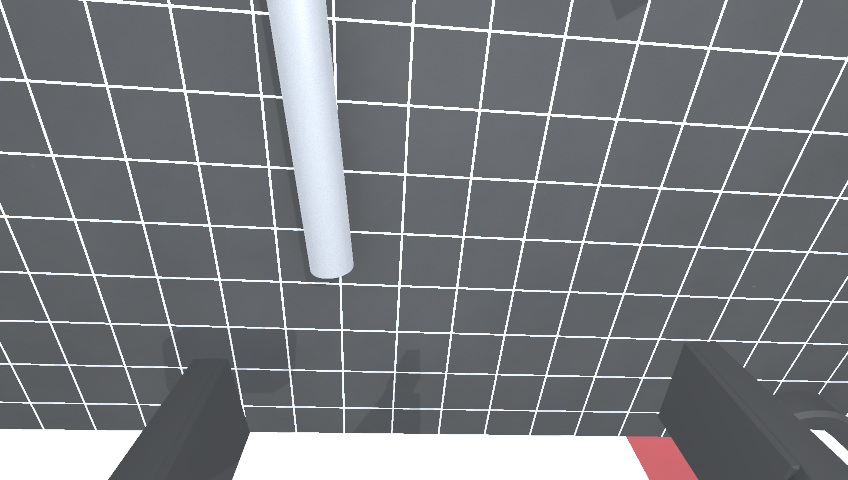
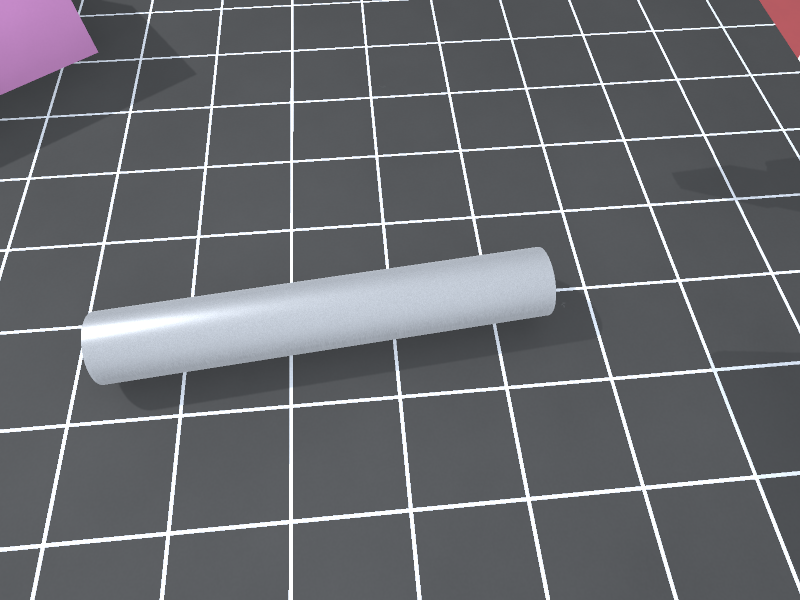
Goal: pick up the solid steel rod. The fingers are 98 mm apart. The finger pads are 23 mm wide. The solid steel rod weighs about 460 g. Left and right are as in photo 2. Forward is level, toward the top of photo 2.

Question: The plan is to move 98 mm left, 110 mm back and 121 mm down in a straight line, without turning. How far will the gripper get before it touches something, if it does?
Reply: All the way
